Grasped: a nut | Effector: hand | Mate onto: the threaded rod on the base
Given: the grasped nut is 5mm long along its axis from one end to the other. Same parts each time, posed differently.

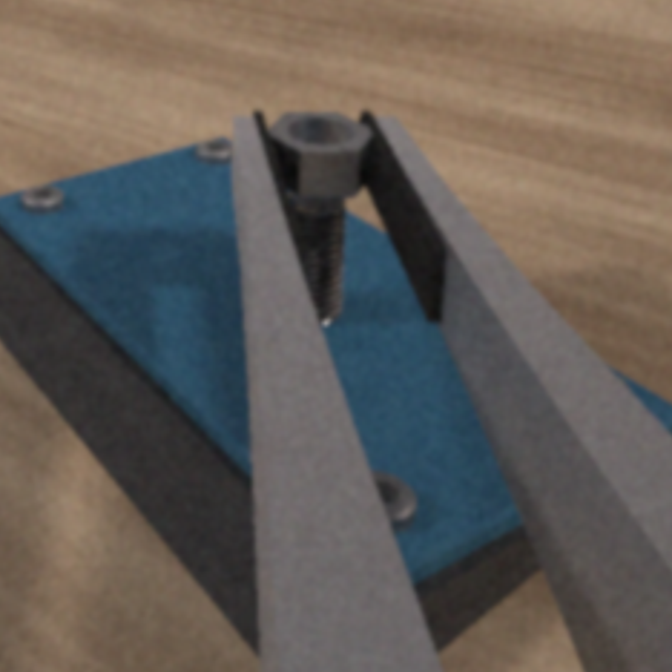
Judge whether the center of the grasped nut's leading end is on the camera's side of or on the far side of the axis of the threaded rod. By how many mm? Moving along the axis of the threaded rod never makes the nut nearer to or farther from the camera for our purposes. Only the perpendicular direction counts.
0 mm
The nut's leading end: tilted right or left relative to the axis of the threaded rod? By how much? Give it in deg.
0°
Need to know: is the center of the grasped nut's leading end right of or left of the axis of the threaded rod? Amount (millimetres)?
0 mm
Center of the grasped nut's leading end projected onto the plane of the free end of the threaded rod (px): [317, 197]

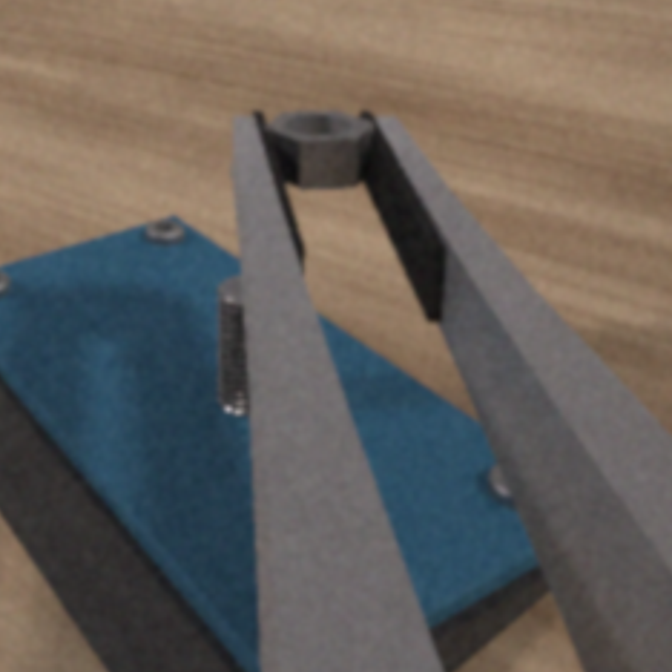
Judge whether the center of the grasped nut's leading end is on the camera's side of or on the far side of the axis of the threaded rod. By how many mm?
Far side, 2 mm
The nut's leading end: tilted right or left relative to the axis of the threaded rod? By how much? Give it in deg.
Right, 2°
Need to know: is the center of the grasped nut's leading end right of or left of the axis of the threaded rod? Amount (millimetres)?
Right, 7 mm
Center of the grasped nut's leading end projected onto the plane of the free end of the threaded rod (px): [317, 286]

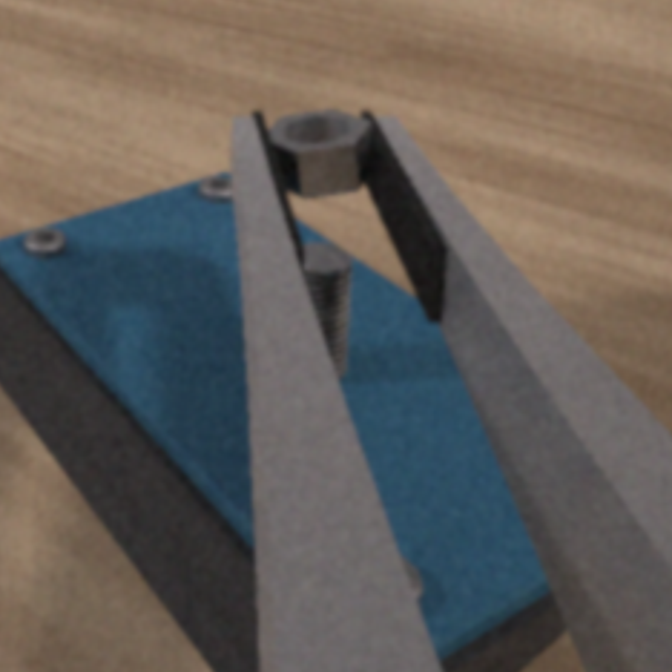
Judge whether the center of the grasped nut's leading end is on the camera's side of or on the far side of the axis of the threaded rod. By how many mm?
Far side, 2 mm
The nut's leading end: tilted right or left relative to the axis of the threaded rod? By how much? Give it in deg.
Right, 9°
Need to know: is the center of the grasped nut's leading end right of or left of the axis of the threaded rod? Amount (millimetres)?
0 mm
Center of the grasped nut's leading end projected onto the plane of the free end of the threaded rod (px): [318, 243]

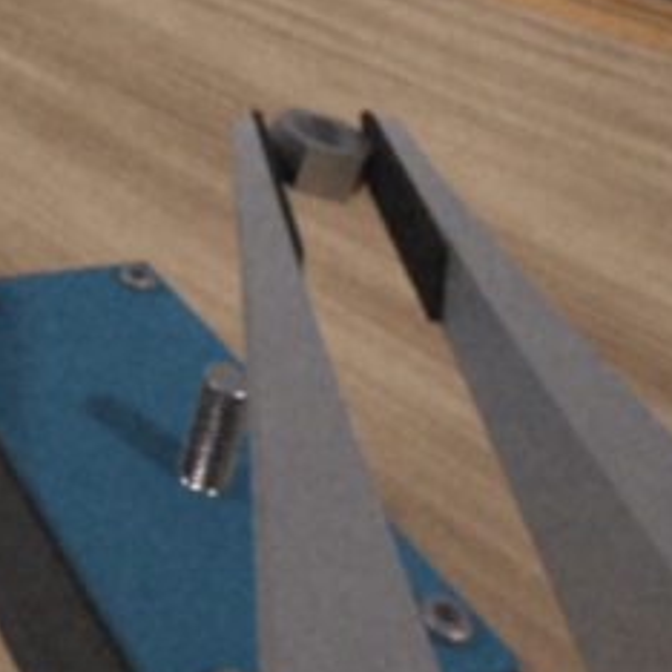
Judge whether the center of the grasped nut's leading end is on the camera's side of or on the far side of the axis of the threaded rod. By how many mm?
Camera's side, 1 mm
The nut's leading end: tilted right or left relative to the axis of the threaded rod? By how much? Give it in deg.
Left, 1°
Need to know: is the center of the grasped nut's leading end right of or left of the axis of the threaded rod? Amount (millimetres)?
Right, 2 mm
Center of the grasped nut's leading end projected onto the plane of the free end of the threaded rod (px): [246, 391]

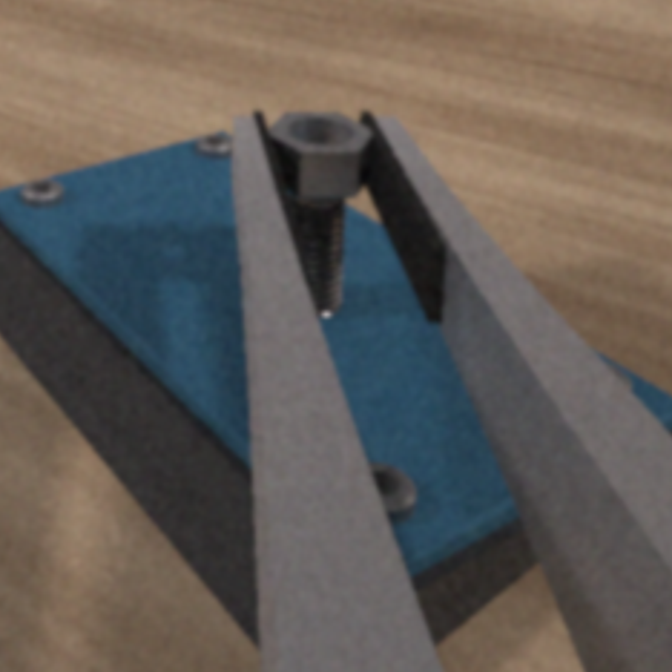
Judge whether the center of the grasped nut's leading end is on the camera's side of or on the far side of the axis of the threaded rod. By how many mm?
0 mm
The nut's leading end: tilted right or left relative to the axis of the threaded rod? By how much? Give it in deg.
0°
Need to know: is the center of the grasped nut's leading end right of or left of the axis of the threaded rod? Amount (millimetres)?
0 mm
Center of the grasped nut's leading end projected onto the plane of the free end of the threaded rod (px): [317, 189]
